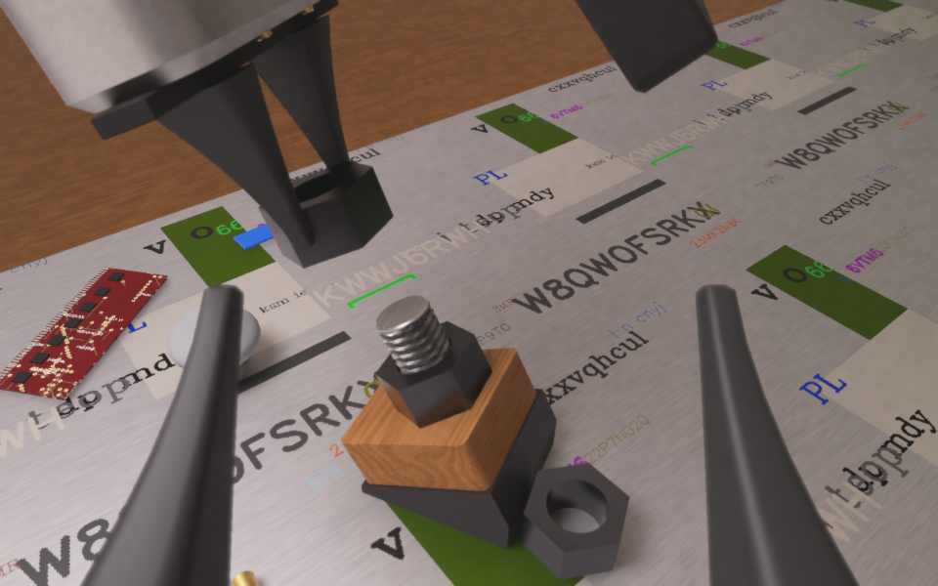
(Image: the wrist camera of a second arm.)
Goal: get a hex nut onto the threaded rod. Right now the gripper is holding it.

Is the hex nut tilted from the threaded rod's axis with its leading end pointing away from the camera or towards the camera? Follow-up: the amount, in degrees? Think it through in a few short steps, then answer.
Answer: Leading end at x=338, y=236
20 mm back along its center line: x=315, y=188
If it were straight, that would be at x=311, y=189
The difference has a component of 0.5 px towards the camera
At about 0.67 px/mm, that's 0.5 / 0.67 = 0.7 mm
Its back end leans asin(0.7 / 20) = 2° that way, so its leading end points away from the camera
Answer: Away, 2°
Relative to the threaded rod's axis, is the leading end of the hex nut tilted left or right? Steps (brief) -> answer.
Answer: Leading end at x=338, y=236
20 mm back along its center line: x=315, y=188
If it were straight, that would be at x=311, y=189
The difference has a component of 3.7 px right
At about 2.81 px/mm, that's 3.7 / 2.81 = 1.3 mm
Its back end leans asin(1.3 / 20) = 4° that way, so its leading end points left
Answer: Left
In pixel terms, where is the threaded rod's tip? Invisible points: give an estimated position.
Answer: x=400, y=311
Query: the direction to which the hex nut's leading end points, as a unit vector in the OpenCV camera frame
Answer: [0.32, 0.82, 0.47]
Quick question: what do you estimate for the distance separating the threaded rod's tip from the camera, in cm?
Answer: 28.3 cm
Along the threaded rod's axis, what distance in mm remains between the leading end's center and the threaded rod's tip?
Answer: 38.3 mm
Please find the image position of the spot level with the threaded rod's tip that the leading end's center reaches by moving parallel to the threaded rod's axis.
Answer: x=384, y=318
